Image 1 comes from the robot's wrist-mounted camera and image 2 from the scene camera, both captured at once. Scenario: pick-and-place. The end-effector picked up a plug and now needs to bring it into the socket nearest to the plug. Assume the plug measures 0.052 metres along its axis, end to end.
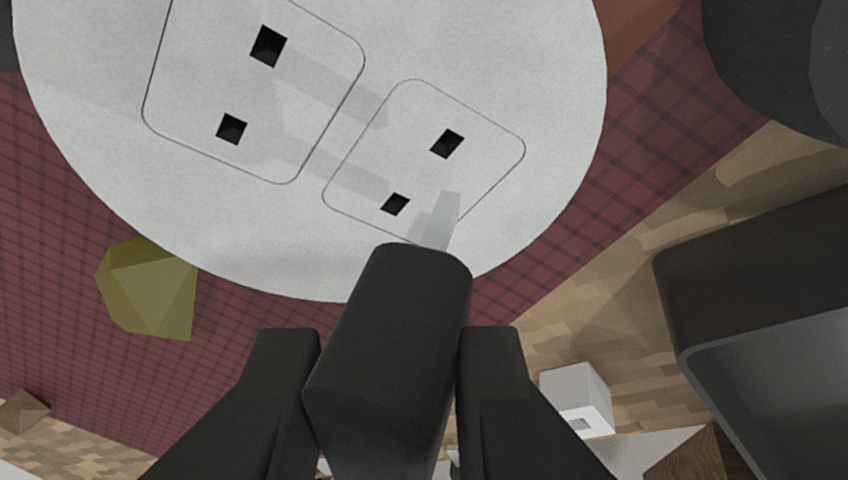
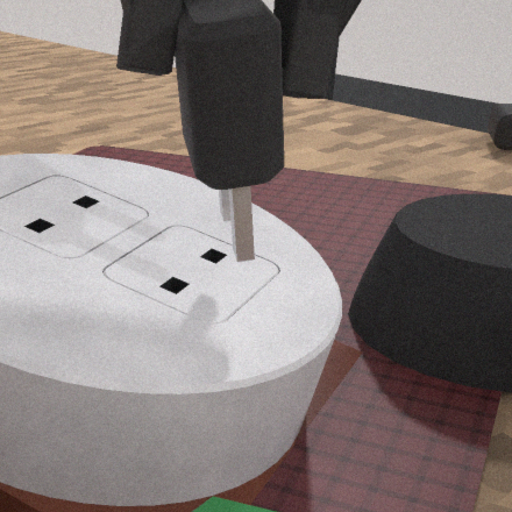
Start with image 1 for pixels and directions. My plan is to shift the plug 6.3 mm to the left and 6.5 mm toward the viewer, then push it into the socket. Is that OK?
No. Swing the plug's back end 17° to the right and 2° away from the viewer, pivoting on its tip. Roll it 34° clockwise, as seen from its back end. Then make that move, and slide it straight in.
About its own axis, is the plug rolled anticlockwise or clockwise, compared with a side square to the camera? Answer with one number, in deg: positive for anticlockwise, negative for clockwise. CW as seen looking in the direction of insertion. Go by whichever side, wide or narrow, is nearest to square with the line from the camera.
12
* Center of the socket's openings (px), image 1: (419, 176)
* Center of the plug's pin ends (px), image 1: (449, 237)
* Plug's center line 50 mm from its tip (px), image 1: (368, 457)
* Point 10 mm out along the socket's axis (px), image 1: (419, 206)
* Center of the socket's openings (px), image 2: (194, 270)
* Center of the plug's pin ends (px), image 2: (236, 235)
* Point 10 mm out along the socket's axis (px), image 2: (203, 234)
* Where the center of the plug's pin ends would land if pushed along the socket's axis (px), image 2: (223, 285)
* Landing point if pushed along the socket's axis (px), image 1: (446, 195)
